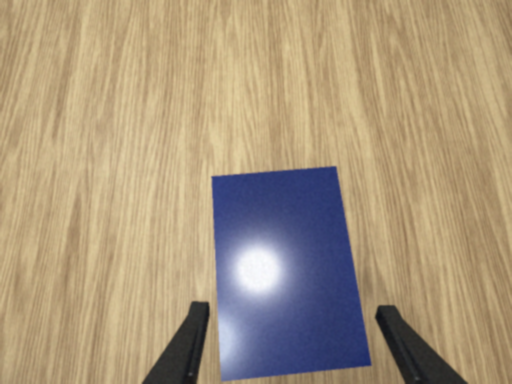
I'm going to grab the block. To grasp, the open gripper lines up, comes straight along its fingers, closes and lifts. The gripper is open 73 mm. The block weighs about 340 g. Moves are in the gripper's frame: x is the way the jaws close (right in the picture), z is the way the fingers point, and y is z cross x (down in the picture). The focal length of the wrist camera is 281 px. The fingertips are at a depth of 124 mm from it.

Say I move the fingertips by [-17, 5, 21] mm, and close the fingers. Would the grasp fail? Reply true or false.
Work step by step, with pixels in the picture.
Open fingertips: [184, 281] and [326, 284]
Their height above the table: 47 mm
Way in: a finger hits the block at [350, 361].
Answer: true
